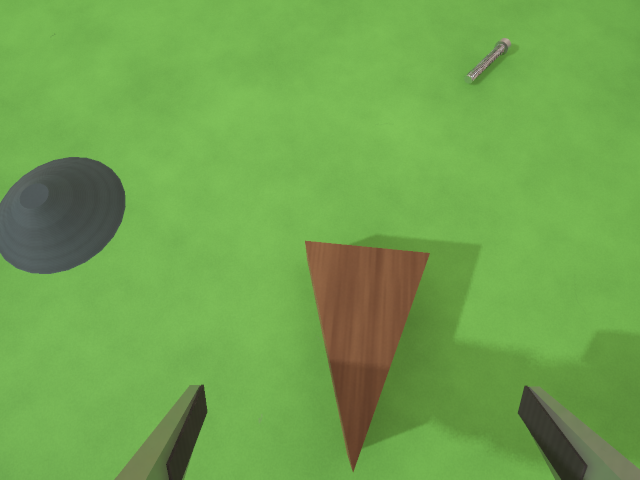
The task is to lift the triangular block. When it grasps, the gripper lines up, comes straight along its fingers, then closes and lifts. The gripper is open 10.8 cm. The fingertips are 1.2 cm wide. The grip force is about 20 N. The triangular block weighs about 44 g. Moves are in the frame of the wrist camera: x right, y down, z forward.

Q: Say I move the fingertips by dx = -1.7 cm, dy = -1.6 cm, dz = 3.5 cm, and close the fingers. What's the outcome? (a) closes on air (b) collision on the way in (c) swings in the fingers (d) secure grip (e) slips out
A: d
